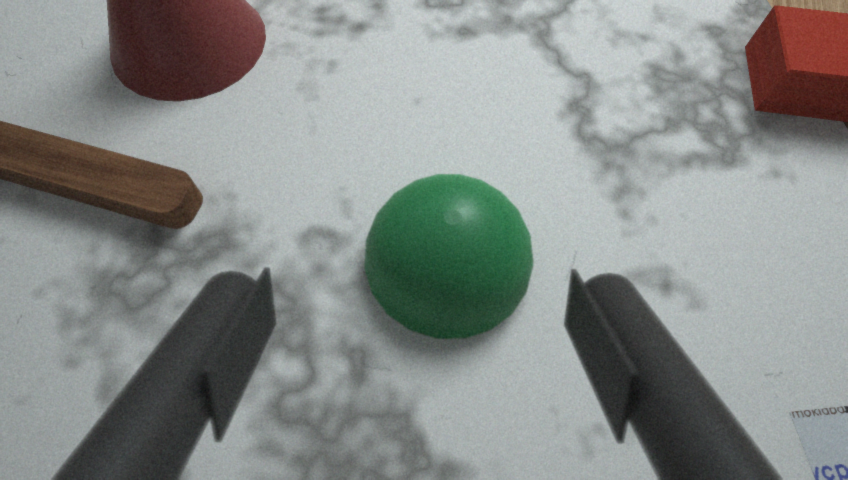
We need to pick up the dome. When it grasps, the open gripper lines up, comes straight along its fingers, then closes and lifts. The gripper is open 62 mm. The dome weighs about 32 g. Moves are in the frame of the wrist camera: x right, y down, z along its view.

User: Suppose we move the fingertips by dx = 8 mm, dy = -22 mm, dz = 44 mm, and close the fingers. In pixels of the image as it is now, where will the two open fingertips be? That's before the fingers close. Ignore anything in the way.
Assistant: [342, 205] and [553, 207]

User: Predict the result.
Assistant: The fingers miss it, and close on air.

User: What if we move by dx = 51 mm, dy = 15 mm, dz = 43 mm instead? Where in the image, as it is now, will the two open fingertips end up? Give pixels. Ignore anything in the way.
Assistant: [490, 330] and [701, 331]

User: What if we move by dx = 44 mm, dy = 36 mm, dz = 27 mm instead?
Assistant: [470, 422] and [705, 422]

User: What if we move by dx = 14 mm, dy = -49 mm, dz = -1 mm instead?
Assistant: [340, 60] and [636, 62]

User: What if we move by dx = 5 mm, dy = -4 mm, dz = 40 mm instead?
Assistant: [329, 265] and [545, 266]

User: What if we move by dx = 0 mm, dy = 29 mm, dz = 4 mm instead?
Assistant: [278, 427] and [562, 428]

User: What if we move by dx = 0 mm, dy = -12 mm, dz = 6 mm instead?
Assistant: [281, 238] and [559, 240]

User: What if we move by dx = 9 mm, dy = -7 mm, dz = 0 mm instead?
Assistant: [317, 262] and [610, 264]

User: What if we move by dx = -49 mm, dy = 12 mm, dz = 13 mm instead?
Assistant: [81, 340] and [346, 342]
